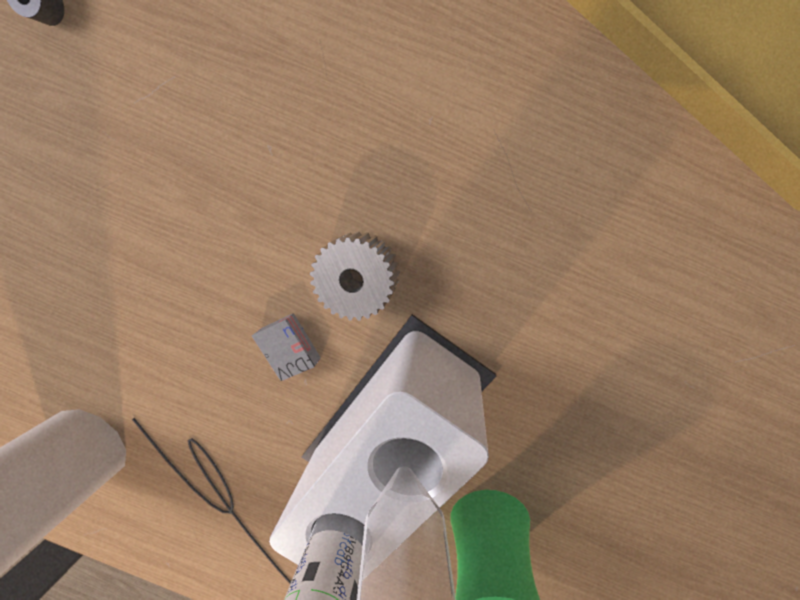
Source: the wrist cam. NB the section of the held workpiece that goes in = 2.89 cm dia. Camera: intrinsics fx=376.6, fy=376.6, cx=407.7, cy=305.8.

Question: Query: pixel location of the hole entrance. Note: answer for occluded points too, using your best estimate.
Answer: (406, 470)
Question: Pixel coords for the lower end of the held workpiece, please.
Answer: (404, 473)
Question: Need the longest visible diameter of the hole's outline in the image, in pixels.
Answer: 72 px
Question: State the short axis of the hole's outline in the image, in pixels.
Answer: 56 px
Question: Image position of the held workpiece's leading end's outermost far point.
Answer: (403, 480)
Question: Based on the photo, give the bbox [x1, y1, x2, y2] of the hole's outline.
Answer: [371, 441, 442, 498]
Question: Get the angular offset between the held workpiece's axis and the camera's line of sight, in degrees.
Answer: 41 degrees
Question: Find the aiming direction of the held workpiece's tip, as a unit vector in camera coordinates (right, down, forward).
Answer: [-0.02, -0.29, 0.96]
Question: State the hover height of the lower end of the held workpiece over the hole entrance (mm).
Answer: 2.4 mm
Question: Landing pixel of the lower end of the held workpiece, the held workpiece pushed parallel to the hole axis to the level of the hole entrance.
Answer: (404, 469)
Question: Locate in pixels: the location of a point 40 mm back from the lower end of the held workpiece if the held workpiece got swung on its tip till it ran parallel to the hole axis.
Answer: (388, 563)
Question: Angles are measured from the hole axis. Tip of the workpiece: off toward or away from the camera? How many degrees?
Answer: Away, 3°
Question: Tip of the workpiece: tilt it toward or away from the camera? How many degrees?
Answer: Toward, 3°
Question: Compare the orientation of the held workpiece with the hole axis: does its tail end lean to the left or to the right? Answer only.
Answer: Right
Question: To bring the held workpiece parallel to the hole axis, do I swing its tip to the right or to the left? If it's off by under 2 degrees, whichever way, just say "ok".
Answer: Right
